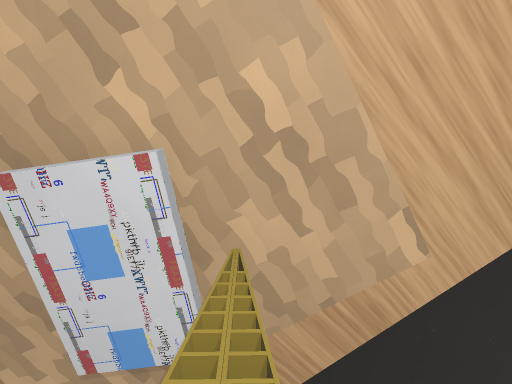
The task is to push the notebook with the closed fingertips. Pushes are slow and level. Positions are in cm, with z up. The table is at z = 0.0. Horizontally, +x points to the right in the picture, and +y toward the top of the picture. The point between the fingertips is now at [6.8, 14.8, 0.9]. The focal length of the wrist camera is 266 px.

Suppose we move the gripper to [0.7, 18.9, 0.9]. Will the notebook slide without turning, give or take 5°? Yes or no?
No
